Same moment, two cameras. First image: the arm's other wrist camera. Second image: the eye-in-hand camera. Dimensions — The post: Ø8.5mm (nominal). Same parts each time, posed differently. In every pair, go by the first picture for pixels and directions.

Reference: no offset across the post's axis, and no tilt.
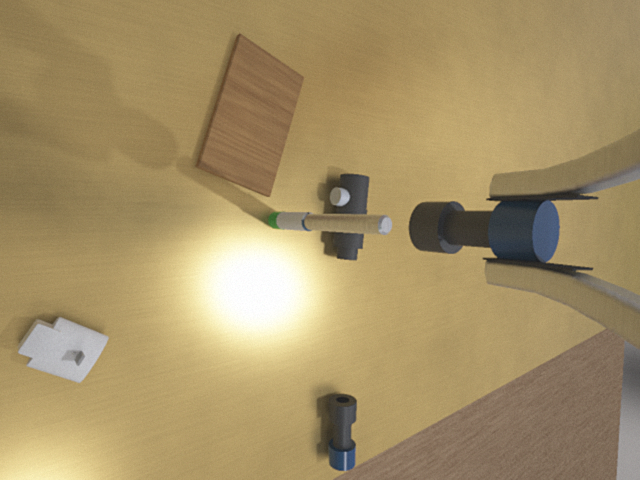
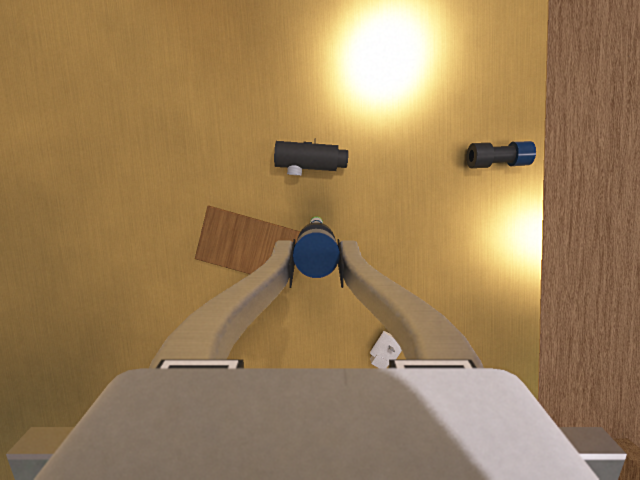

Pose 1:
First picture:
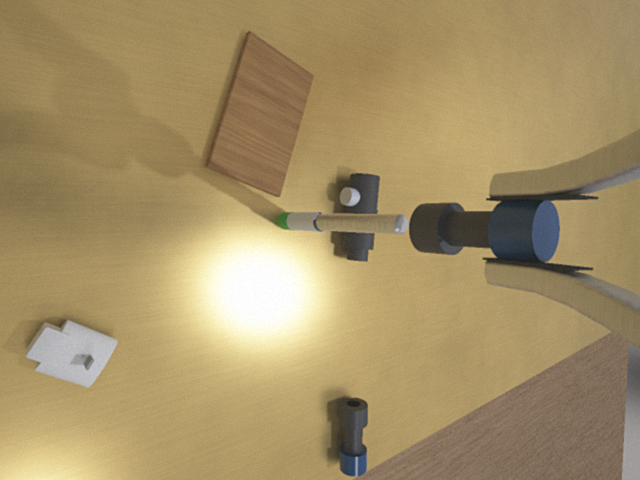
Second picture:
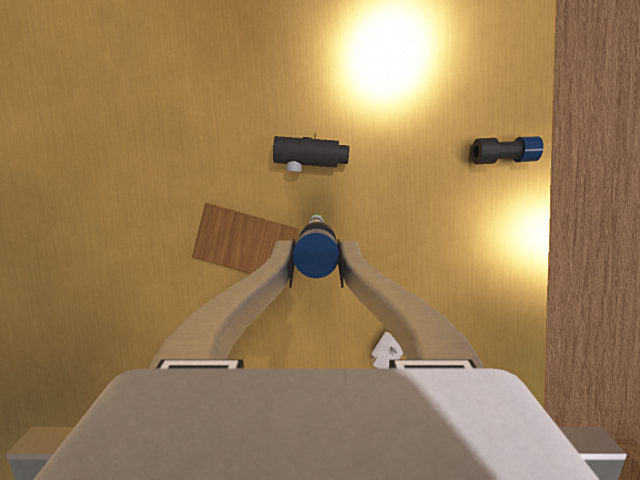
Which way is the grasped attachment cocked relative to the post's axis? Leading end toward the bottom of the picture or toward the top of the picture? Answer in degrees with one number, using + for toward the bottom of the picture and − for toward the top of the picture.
0
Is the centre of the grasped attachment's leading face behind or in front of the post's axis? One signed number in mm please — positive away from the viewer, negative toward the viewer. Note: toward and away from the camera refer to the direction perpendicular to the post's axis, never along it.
-1.8
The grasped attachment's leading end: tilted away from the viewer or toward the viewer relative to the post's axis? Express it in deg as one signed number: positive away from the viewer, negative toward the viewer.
0
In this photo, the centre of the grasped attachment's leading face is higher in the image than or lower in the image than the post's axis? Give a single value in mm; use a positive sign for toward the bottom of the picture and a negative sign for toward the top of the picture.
1.2
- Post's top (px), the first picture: (403, 224)
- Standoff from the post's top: 11.9 mm

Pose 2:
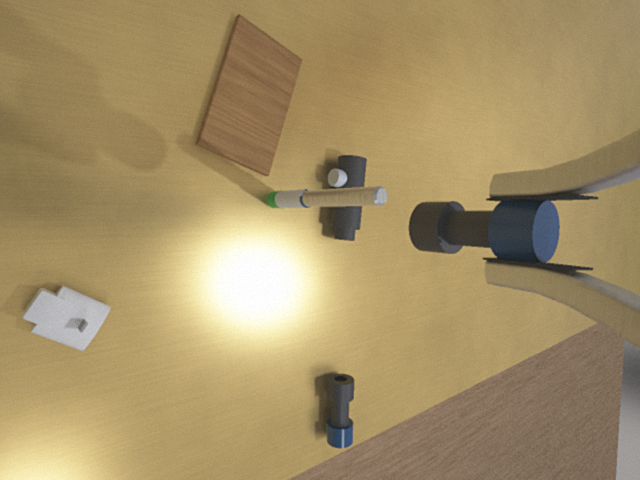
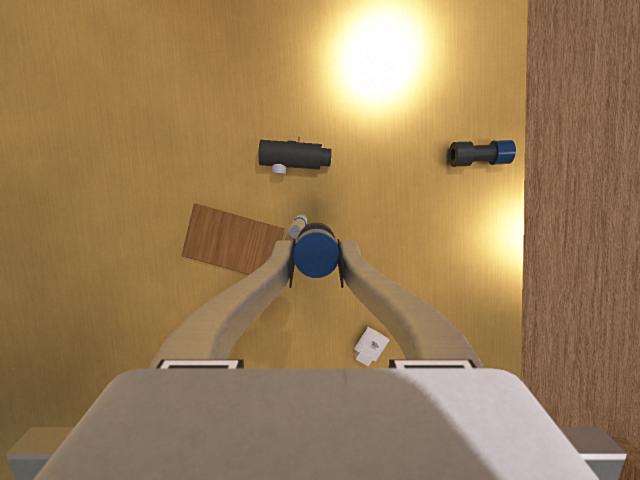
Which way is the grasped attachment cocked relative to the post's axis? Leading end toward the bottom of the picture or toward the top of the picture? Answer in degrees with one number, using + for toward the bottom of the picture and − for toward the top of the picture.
0
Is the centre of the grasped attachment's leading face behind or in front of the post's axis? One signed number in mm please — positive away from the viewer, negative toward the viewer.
-2.1
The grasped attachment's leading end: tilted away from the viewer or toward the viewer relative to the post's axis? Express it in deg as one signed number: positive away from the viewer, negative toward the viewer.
0
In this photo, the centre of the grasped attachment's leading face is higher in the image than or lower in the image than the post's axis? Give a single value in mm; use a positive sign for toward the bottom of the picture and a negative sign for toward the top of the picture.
12.3
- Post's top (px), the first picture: (382, 195)
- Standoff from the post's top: 23.8 mm

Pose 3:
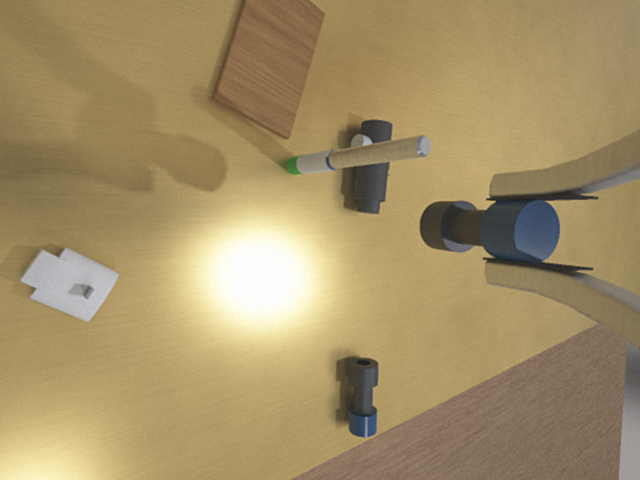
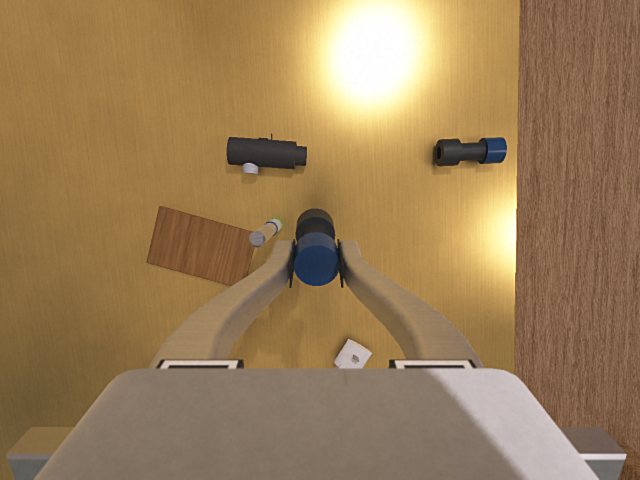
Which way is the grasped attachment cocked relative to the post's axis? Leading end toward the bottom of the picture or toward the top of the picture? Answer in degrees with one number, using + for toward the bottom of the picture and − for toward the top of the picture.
1
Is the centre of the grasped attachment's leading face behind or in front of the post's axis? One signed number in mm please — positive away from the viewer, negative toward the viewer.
3.6
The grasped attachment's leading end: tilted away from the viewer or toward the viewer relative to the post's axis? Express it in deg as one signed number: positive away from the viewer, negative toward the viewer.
16
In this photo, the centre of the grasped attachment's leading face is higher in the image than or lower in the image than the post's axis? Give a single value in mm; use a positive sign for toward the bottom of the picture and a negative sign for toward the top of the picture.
30.6
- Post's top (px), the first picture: (425, 145)
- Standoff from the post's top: 2.7 mm

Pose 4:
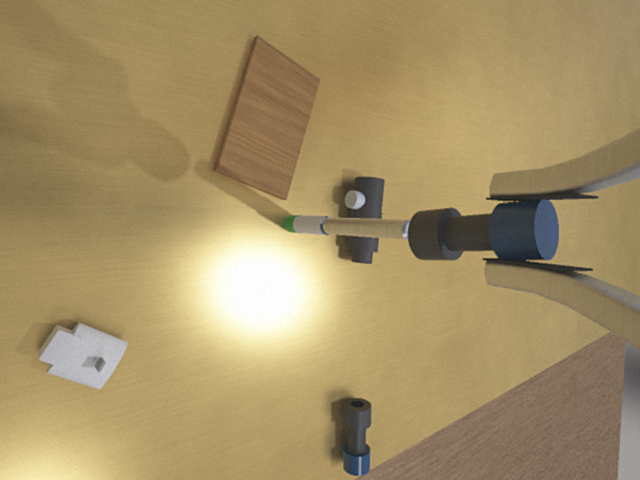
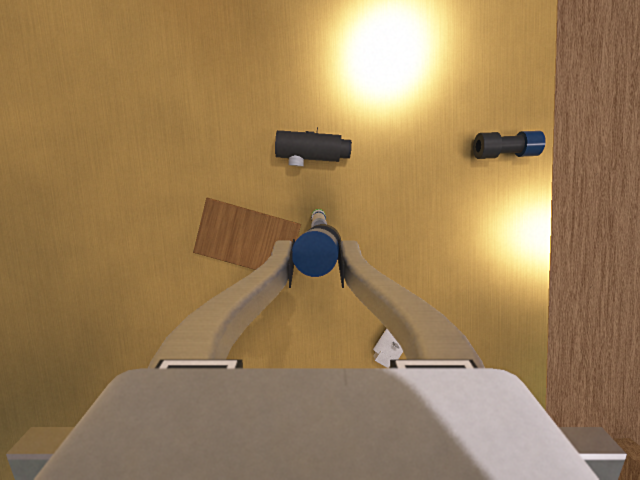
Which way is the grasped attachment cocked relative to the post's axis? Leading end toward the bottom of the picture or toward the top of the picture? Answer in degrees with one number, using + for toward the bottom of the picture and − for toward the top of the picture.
5
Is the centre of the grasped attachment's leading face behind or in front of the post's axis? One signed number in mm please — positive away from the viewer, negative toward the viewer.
-7.2
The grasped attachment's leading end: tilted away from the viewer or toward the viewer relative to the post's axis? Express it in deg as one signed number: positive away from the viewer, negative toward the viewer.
-2
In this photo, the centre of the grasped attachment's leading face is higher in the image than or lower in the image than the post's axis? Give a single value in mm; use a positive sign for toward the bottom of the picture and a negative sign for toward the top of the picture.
1.9
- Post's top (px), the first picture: (410, 229)
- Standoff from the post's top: 11.6 mm
